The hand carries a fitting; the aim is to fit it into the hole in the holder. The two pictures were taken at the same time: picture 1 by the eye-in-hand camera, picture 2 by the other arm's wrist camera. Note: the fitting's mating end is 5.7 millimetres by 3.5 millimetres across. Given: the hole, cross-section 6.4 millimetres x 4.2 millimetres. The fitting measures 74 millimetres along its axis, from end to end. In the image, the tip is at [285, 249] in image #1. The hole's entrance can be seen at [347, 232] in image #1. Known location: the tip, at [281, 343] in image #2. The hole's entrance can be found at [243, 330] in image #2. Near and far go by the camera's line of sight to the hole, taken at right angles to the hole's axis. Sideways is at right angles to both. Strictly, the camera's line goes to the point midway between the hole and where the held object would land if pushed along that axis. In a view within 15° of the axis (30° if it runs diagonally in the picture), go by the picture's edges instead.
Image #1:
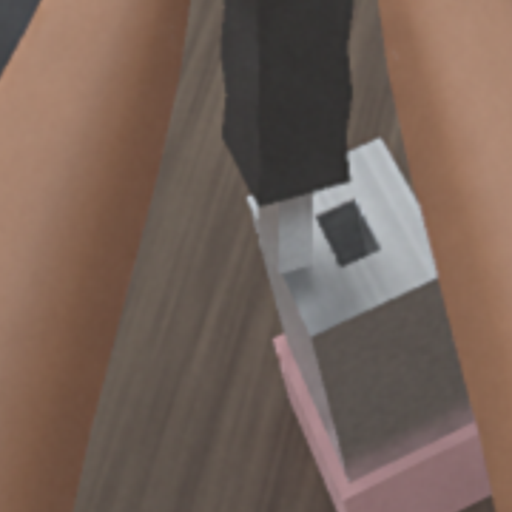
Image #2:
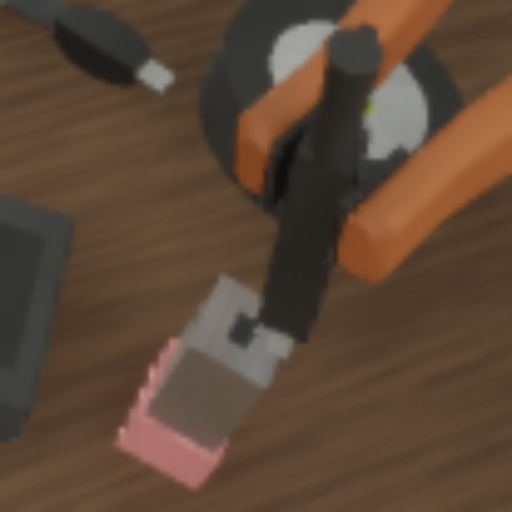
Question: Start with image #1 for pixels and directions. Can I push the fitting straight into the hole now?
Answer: No. Swing the fitting's tail end 11.2° to the left and 9.1° toward the viewer, pivoting on its tip. Shift the fitting 6.2 mm to the right and 1.4 mm away from the viewer. Then guide it straight in.

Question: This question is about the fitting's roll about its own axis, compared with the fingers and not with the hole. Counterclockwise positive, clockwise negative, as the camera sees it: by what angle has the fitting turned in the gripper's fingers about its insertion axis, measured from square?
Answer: 21.1°

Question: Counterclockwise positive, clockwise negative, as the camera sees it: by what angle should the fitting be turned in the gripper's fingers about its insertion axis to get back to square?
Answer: -21.1°
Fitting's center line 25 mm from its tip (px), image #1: [285, 30]
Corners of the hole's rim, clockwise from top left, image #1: [314, 215], [354, 197], [381, 248], [340, 267]
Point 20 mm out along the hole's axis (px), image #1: [315, 93]
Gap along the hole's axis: 1.8 mm
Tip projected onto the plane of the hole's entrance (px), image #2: [277, 348]
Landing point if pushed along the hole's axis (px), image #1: [288, 261]

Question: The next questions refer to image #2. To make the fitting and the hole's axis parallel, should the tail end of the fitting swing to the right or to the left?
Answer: Right
